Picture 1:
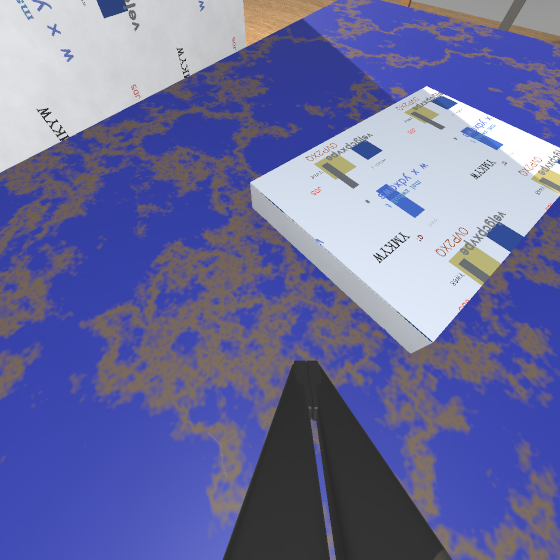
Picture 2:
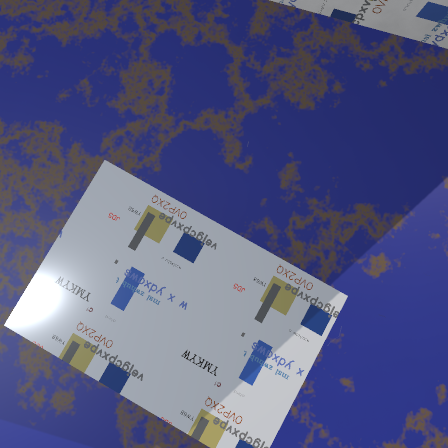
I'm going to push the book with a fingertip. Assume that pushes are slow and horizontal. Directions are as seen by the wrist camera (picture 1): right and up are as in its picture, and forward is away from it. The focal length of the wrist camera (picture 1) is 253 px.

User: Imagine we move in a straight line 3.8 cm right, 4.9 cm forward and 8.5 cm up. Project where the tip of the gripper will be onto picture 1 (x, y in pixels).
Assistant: (354, 215)

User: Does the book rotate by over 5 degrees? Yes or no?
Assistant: Yes
